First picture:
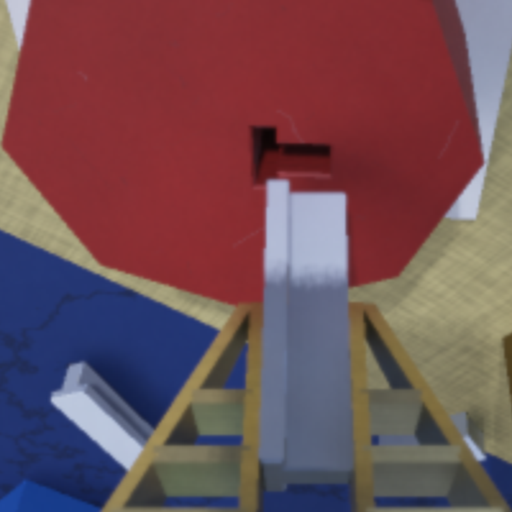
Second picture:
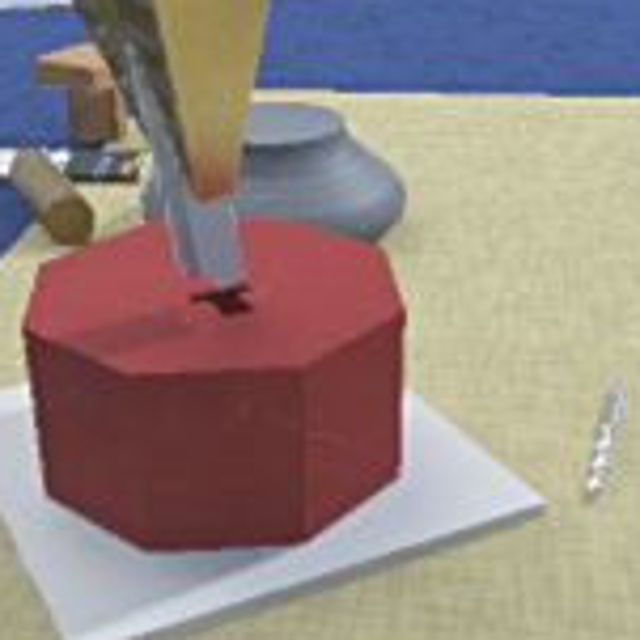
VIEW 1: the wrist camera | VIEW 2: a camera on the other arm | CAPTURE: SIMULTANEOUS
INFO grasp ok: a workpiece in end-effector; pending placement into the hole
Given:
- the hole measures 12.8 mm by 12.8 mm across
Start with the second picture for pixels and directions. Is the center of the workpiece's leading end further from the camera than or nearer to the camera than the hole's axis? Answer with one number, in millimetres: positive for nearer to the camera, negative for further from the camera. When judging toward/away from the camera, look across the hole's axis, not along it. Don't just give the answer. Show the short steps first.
The second picture: tip at (220, 273), hole at (227, 300)
The first picture: tip at (306, 202), hole at (291, 159)
Let g be the gap along the axis, d the offset away from the second picture's camera, and s the offset to the right in the second picture
s ≈ -1.2 mm
In the second picture it looks 5.3 mm out along the axis: 0.91 g + 0.42 d = 5.3
In the first picture it looks 3.0 mm across the axis (right is positive): -0.95 d + 0.31 s = 3.0
Solving: g = 7.5 mm, d = -3.5 mm
Final answer: 3.5
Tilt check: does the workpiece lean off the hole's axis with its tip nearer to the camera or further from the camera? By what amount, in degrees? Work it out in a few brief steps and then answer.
Tip at (220, 273)
10 mm back along its center line: (210, 227)
If it were straight, that would be at (217, 224)
The difference has a component of 2.1 px nearer to the camera
At about 1.92 px/mm, that's 2.1 / 1.92 = 1.1 mm
Its rear end leans asin(1.1 / 10) = 6° that way, so its tip points further from the camera
Final answer: 6° further
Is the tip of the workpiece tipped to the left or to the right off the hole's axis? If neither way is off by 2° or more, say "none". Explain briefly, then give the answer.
Tip at (220, 273)
10 mm back along its center line: (210, 227)
If it were straight, that would be at (217, 224)
The difference has a component of 7.7 px to the left
At about 5.32 px/mm, that's 7.7 / 5.32 = 1.4 mm
Its rear end leans asin(1.4 / 10) = 8° that way, so its tip points to the right
Final answer: right
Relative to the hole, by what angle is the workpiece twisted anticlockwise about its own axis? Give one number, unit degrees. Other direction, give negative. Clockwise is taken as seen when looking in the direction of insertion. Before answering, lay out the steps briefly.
Across its tip, its midline runs from (193, 283) to (246, 263)
Matched to the hole, that would run from (193, 283) to (246, 263)
So it's rolled about 0°
Final answer: 0
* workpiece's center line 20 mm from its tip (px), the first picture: (306, 309)
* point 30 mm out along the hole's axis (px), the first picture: (279, 296)
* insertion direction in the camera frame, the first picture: [0.05, -0.73, 0.68]
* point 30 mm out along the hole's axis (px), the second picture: (220, 154)
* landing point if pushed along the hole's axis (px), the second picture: (222, 308)
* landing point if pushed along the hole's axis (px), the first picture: (308, 171)
